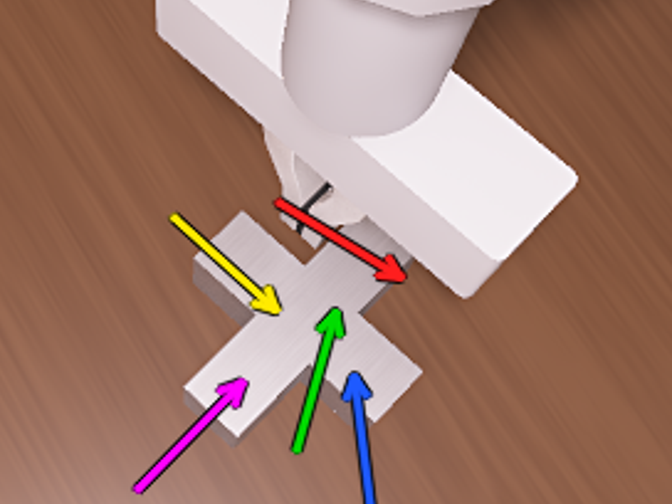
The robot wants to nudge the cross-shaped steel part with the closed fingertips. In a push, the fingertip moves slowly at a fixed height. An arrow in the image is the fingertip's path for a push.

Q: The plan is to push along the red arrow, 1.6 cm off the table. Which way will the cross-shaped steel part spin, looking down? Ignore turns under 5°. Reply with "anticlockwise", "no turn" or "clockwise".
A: clockwise
